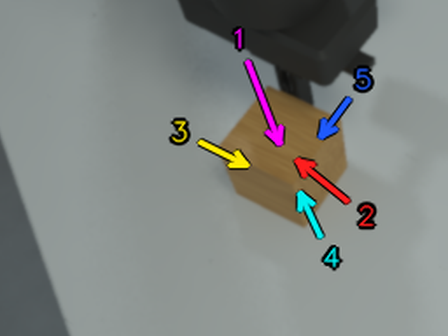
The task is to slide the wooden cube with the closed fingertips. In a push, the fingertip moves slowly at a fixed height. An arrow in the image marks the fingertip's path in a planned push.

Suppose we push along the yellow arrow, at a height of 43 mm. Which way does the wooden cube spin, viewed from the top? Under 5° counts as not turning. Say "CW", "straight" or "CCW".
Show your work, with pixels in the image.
The push goes from (200, 142) to (246, 165).
In the image, it goes mostly right.
The center of mass is at (286, 158). Projected to the push's height, it's at (282, 142).
The push's line passes below the center of mass.
Pushing right, below the center of mass, turns it counterclockwise.
Answer: CCW
